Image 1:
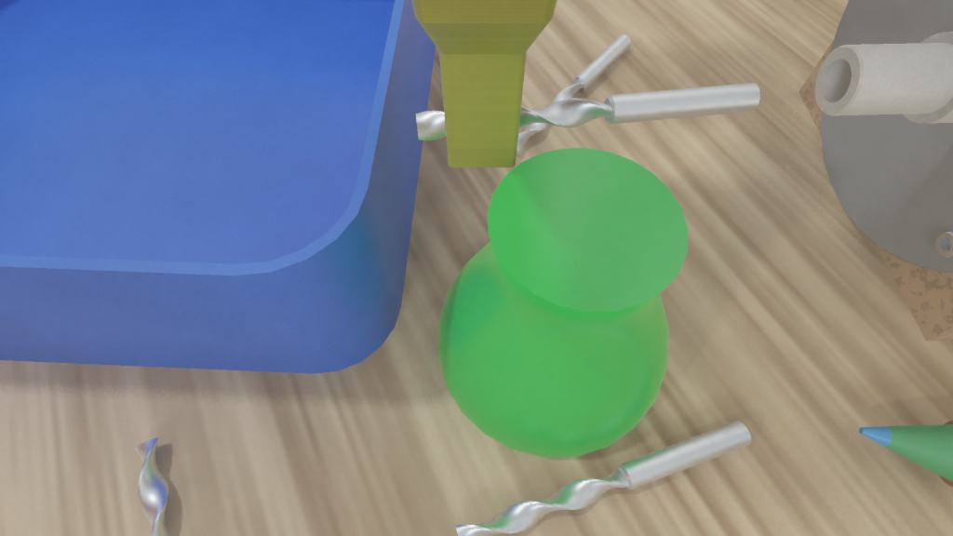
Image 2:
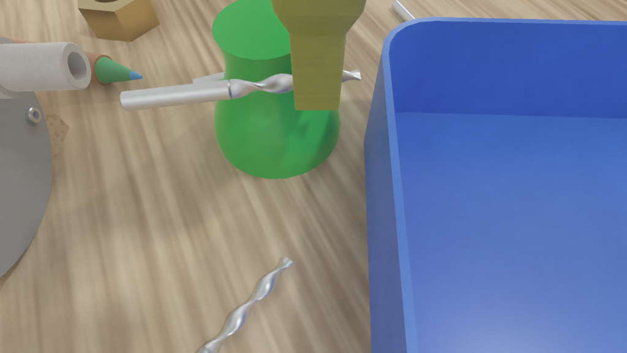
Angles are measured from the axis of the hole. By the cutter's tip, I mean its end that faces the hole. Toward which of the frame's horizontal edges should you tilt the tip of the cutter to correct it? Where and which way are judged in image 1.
Toward the bottom edge

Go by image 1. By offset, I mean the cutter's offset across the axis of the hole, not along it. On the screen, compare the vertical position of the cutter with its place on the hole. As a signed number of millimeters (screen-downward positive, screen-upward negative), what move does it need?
-2.9 mm

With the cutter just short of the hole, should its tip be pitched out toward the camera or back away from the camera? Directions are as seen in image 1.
Out toward the camera

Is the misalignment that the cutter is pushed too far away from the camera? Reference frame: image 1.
Yes

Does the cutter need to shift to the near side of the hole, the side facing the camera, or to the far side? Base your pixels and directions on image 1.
near
